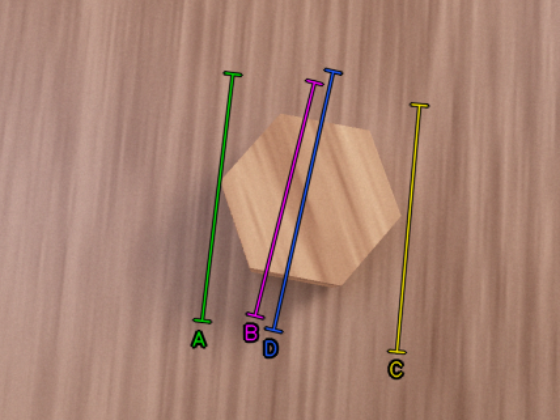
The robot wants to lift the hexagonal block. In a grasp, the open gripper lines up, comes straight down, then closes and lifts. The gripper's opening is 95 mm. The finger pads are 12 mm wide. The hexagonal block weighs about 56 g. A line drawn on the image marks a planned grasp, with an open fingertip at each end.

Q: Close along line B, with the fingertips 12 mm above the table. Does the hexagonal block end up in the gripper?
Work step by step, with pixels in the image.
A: Open fingertips: (255, 315) and (314, 82)
Way in: clear.
The fingers overlap it by 20 mm from their tips.
Width at the pads: 57 mm
Once gripped, the pads press on it head-on.
Weight: about 56 g
Center of mass: (307, 204), 9 mm horizontally from the middle of where it's gripped
The pads can hold that.
Answer: Yes
